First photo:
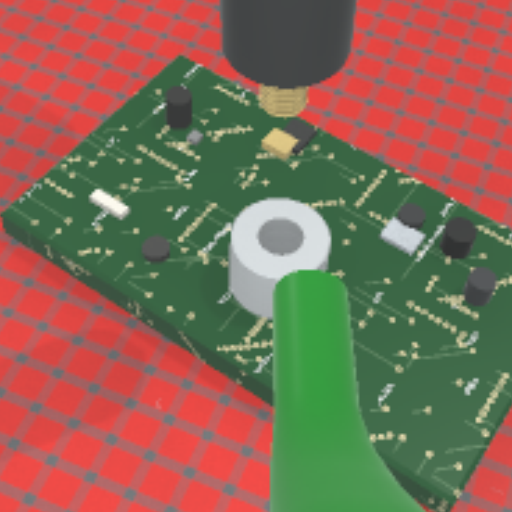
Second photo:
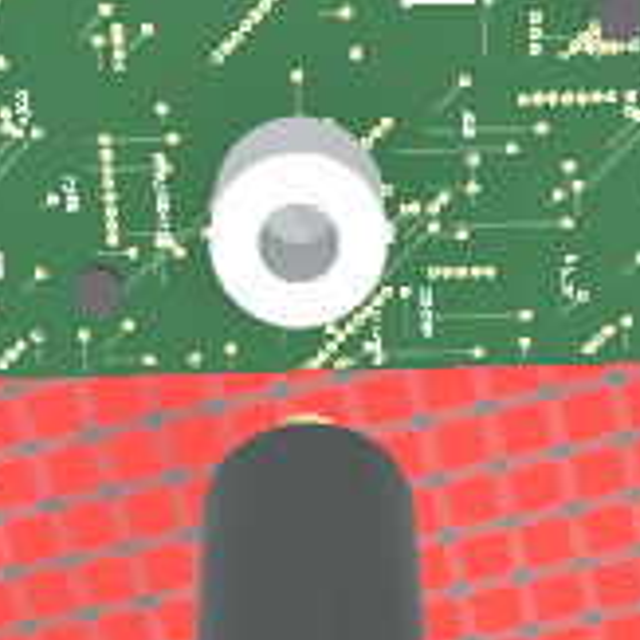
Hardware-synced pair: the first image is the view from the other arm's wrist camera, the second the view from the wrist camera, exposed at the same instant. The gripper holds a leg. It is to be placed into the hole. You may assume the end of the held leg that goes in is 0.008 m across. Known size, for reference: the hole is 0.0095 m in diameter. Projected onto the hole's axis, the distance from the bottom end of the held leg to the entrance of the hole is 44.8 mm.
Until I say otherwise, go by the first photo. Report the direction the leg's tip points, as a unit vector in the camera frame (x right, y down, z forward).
[-0.01, 0.58, 0.81]
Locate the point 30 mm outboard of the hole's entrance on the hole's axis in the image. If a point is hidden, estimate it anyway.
(291, 137)
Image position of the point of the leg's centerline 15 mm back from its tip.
(286, 36)
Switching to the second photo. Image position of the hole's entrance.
(298, 243)
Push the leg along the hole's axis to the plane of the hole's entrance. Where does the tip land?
(306, 291)
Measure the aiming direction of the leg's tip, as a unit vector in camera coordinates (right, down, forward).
[0.00, -0.60, 0.80]
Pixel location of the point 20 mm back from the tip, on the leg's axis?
(309, 550)
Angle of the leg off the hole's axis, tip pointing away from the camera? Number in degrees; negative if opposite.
-4
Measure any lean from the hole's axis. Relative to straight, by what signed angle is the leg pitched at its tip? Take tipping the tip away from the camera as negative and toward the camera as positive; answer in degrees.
+4°
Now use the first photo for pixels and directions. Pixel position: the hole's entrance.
(280, 236)
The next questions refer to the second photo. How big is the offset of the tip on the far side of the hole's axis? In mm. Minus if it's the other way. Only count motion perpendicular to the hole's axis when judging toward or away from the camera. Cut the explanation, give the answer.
5.7
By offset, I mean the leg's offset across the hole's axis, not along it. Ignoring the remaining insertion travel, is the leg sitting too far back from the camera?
Yes.
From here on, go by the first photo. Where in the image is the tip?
(283, 100)
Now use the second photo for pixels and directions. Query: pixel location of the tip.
(307, 447)
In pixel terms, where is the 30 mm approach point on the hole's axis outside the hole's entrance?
(298, 338)
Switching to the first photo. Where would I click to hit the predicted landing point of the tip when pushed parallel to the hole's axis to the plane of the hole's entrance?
(268, 256)
